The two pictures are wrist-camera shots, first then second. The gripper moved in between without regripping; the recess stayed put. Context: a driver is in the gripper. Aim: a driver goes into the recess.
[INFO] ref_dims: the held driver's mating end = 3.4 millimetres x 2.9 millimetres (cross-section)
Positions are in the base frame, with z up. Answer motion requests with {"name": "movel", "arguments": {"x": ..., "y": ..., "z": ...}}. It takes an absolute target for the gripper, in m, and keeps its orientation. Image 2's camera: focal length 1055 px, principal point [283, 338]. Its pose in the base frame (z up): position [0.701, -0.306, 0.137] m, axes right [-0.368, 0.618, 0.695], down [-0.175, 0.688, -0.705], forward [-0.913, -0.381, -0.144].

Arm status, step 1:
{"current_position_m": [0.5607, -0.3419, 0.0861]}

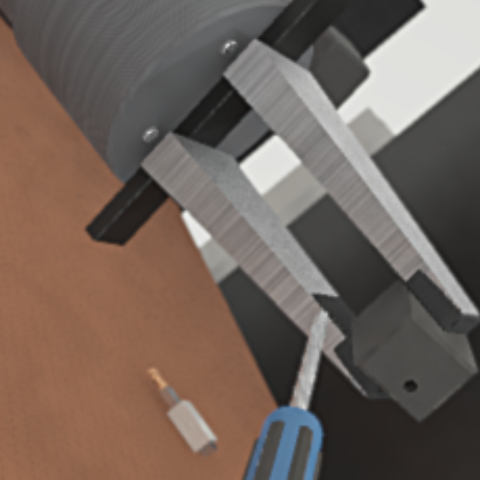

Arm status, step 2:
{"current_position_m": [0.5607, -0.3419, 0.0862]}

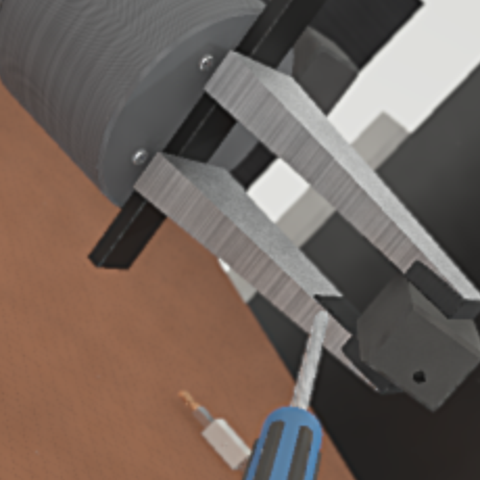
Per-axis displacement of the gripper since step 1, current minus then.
[0.0000, 0.0000, 0.0001]
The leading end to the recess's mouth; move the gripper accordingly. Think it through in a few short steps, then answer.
Now at [0.5607, -0.3419, 0.0862]
Move by [-0.0233, 0.0219, 0.0052]
x: 0.5607 - 0.0233 = 0.5374
y: -0.3419 + 0.0219 = -0.3200
z: 0.0862 + 0.0052 = 0.0914
Answer: {"name": "movel", "arguments": {"x": 0.5374, "y": -0.3200, "z": 0.0914}}
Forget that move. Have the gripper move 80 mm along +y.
{"name": "movel", "arguments": {"x": 0.5607, "y": -0.2619, "z": 0.0862}}
